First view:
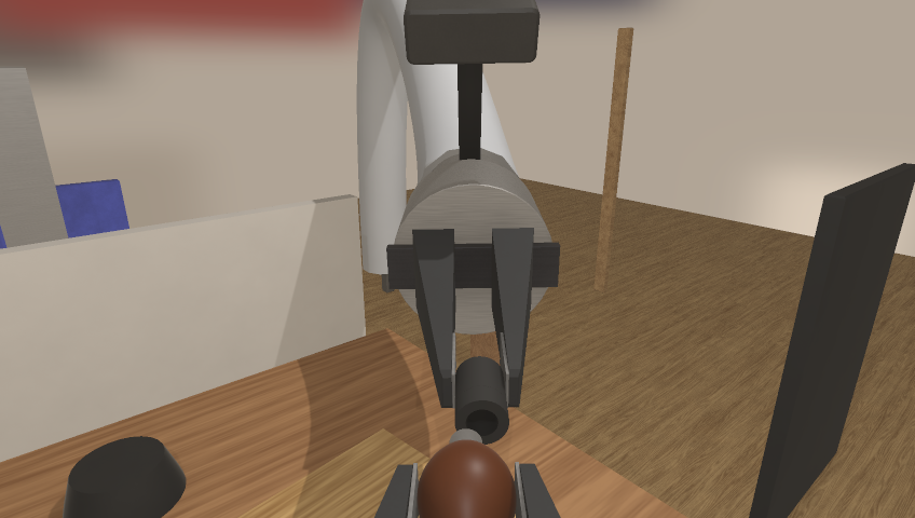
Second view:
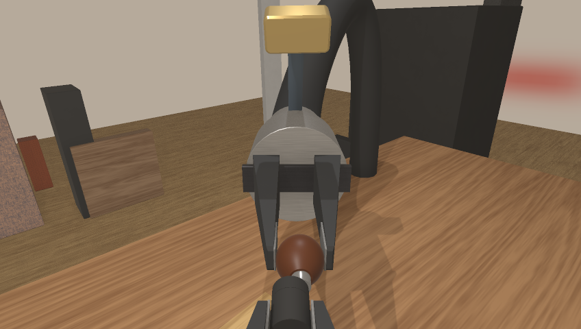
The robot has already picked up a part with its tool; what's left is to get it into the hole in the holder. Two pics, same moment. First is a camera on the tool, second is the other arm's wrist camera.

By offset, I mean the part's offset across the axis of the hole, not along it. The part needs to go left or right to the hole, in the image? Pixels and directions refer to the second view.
Left
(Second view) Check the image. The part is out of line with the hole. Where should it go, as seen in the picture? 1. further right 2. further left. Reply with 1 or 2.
2
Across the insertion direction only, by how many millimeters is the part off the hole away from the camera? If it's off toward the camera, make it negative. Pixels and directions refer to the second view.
+2.7 mm
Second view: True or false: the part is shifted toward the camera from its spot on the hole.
False
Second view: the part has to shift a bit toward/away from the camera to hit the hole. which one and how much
toward, 2.7 mm
